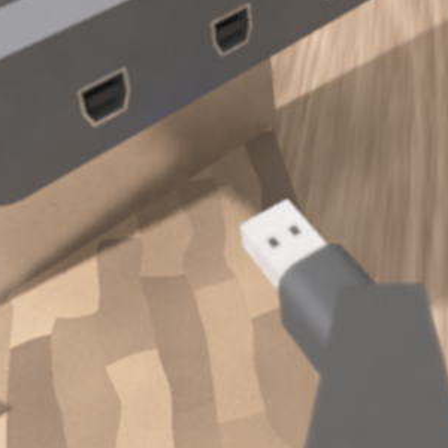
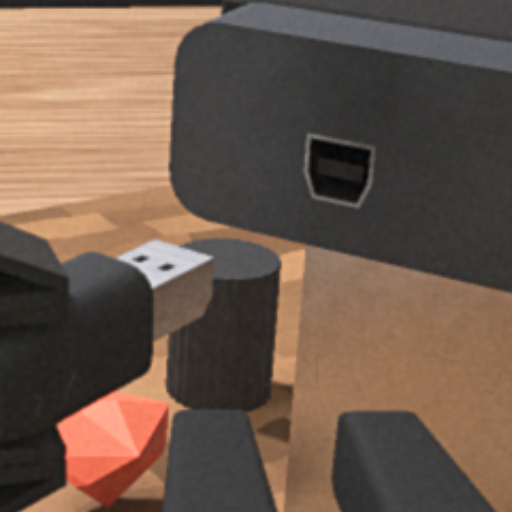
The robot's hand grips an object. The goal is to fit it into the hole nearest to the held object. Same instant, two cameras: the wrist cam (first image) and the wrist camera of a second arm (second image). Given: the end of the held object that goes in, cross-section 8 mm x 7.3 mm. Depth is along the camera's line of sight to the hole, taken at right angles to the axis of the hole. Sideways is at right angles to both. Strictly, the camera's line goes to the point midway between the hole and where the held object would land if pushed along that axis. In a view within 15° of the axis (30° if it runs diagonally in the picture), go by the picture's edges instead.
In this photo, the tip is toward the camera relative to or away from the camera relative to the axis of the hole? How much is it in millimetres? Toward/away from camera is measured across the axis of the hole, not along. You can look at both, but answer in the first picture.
0.0 mm

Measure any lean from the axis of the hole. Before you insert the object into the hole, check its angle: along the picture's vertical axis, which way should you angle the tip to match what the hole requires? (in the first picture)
Down

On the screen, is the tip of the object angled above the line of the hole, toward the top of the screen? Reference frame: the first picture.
Yes

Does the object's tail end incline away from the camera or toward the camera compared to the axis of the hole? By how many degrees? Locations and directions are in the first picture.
toward, 3.1°

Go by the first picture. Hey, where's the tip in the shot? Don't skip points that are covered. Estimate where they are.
(265, 228)

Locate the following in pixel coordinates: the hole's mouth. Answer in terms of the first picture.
(106, 98)

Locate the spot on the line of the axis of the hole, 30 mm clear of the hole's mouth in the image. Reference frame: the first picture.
(208, 181)

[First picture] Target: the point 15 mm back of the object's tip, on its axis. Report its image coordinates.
(322, 298)

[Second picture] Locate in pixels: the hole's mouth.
(338, 171)

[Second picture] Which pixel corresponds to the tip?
(184, 278)

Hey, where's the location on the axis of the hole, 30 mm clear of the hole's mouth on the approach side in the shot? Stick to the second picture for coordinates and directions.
(239, 240)

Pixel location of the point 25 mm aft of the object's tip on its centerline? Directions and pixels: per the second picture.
(34, 354)

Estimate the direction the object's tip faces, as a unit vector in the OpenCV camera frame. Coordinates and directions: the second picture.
[0.66, -0.27, 0.70]

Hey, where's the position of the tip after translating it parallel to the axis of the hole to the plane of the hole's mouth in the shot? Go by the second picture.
(337, 171)

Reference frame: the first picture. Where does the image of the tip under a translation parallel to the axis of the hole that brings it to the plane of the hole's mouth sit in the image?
(105, 98)

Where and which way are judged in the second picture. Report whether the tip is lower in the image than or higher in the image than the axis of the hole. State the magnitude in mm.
0.0 mm
